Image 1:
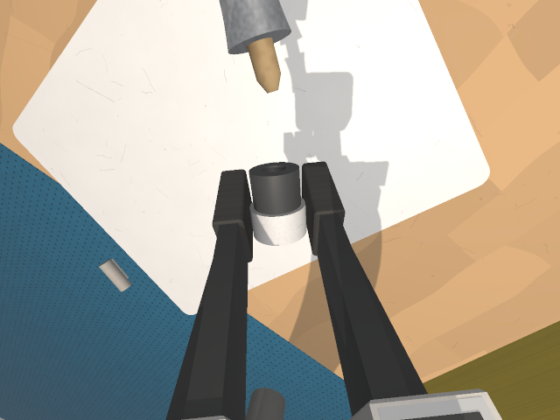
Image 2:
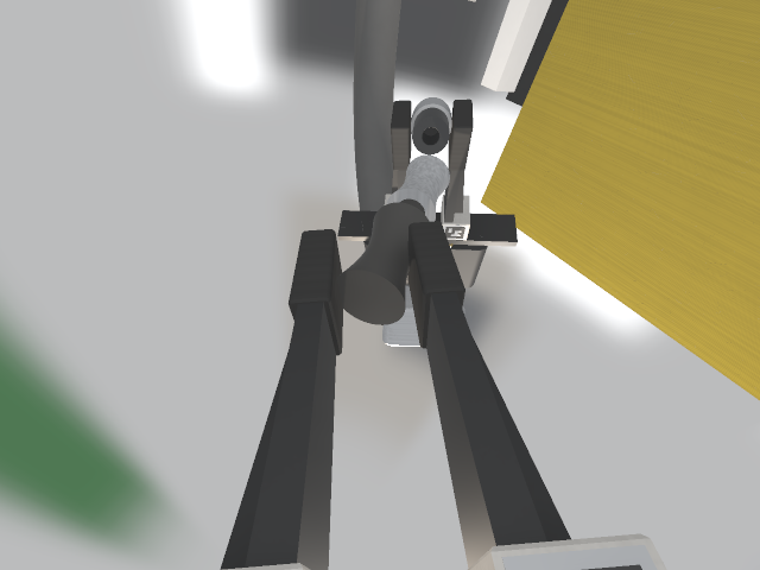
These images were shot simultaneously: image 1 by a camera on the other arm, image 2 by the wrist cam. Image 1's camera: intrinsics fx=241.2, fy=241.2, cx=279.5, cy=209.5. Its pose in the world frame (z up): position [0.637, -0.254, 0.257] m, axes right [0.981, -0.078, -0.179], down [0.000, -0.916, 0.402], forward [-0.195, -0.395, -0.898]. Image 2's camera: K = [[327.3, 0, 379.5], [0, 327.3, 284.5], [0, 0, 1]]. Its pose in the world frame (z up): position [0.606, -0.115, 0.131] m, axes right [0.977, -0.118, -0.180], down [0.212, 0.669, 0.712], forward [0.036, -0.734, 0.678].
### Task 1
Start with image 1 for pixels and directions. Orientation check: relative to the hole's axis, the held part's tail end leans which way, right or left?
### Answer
left

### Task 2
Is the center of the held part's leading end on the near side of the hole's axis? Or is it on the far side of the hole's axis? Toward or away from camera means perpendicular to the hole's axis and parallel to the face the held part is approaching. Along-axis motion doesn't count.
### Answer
near side

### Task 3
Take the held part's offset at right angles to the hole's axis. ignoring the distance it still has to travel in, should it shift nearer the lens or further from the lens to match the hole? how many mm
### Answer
further from the lens, 2.8 mm

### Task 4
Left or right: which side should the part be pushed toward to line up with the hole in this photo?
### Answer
left

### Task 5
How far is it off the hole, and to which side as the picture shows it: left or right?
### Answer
1.8 mm to the right
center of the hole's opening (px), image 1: [273, 168]
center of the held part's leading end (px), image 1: [272, 91]
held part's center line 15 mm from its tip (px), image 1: [255, 29]
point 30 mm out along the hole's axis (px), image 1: [263, 64]
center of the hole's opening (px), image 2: [430, 136]
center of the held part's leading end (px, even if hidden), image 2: [433, 163]
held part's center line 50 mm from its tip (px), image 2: [400, 232]
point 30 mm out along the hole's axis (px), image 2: [429, 164]
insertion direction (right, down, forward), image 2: [0.12, -0.69, 0.71]
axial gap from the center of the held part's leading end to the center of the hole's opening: 22.8 mm
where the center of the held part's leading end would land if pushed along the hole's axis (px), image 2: [434, 142]
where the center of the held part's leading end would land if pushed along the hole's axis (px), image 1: [279, 170]

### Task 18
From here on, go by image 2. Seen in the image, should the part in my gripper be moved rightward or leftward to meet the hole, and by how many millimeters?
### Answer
Leftward, 1.7 mm

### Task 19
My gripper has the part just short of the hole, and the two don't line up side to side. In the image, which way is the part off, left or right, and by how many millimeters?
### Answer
Right, 1.7 mm
